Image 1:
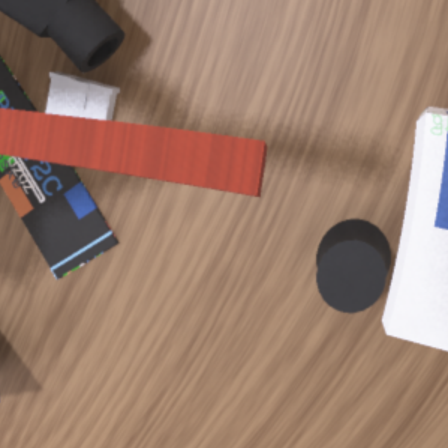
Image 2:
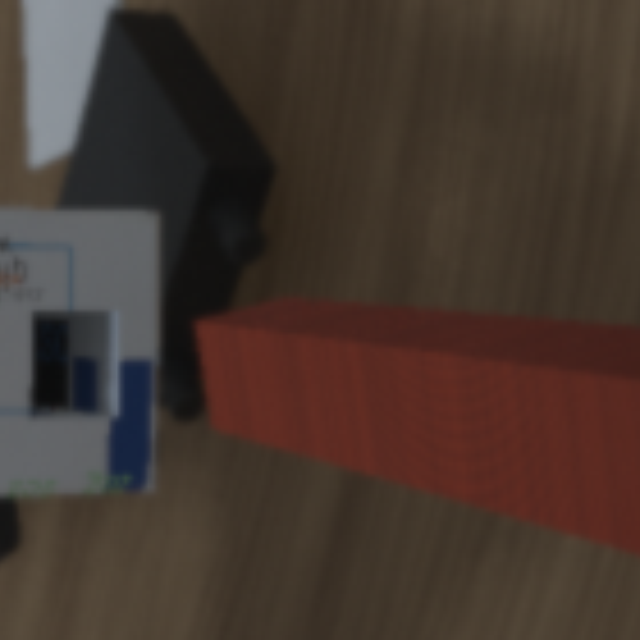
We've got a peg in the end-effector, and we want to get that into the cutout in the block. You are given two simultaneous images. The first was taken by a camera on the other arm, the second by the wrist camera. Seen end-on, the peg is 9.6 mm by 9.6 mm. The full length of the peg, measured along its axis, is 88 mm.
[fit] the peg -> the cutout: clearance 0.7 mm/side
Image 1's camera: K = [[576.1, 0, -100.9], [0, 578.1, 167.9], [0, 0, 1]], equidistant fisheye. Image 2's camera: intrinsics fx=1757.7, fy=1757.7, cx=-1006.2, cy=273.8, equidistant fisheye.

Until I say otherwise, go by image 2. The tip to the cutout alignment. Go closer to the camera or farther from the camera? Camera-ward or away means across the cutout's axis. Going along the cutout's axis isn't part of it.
closer

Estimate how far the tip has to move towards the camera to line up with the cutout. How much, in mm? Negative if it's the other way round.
+2.2

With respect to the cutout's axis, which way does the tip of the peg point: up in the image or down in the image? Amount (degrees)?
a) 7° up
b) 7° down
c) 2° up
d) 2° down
c

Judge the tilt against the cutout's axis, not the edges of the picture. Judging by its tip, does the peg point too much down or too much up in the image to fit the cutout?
up

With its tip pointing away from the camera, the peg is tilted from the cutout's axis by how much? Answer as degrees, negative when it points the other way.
+12

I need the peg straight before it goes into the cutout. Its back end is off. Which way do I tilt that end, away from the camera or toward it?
Away from the camera.

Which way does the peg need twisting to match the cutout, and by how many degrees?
Clockwise, 13°

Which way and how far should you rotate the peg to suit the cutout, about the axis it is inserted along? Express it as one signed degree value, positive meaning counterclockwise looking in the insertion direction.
-13°
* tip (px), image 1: (262, 170)
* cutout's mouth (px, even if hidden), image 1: (411, 191)
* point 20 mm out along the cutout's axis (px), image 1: (304, 172)
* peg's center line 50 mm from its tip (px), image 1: (29, 136)
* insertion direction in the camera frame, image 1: [0.60, 0.15, -0.78]
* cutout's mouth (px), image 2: (75, 364)
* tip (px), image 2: (249, 362)
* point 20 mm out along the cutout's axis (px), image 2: (178, 373)
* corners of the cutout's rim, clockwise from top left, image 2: (32, 310), (119, 310), (117, 417), (29, 419)
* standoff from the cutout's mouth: 28.8 mm
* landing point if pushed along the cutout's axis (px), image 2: (94, 351)
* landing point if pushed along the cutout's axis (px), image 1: (411, 196)
